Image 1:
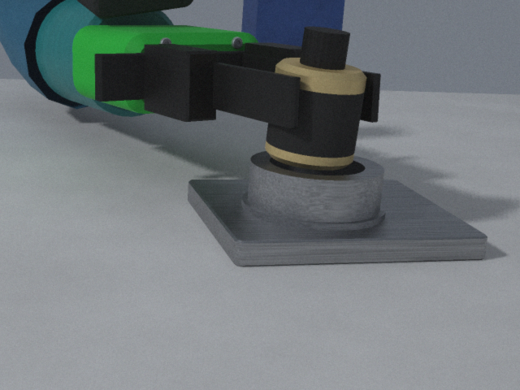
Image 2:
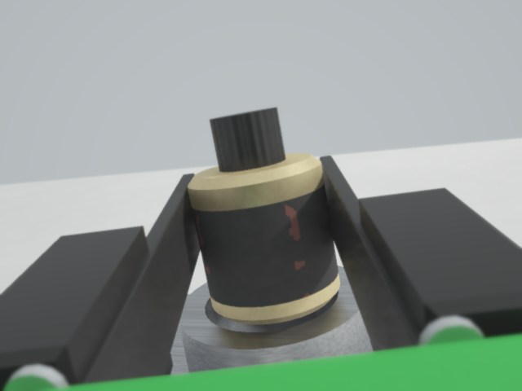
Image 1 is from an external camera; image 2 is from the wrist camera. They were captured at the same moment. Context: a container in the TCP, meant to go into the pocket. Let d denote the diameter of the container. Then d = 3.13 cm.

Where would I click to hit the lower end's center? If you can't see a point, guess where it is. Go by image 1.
(308,159)
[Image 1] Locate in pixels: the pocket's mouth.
(317,163)
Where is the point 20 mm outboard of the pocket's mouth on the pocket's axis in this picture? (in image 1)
(322,107)
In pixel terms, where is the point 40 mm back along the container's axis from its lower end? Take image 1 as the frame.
(325,45)
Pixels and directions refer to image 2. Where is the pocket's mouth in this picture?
(271,297)
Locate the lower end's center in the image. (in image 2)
(277,298)
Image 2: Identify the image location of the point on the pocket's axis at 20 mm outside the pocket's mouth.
(259,221)
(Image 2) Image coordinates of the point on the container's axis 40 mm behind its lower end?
(247,136)
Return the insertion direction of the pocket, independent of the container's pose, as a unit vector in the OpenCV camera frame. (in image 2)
[0.15, 0.96, 0.24]
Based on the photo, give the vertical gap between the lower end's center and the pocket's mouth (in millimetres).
1.0 mm
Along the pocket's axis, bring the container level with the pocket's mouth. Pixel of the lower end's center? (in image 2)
(277,302)
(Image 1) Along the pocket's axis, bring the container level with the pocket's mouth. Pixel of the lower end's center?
(308,161)
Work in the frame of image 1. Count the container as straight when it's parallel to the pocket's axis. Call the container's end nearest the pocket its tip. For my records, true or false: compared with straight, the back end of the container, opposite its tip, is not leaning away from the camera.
True
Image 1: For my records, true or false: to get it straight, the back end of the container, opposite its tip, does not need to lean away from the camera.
False
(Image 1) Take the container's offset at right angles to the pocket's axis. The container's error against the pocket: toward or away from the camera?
Away
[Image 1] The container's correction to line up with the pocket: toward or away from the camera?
Toward
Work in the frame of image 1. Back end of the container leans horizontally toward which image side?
Right
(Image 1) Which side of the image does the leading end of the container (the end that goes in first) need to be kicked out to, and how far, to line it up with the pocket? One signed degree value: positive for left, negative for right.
-3°
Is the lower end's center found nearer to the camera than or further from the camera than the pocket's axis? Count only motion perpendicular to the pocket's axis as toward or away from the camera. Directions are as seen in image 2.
nearer
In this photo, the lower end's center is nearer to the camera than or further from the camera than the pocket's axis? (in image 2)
nearer
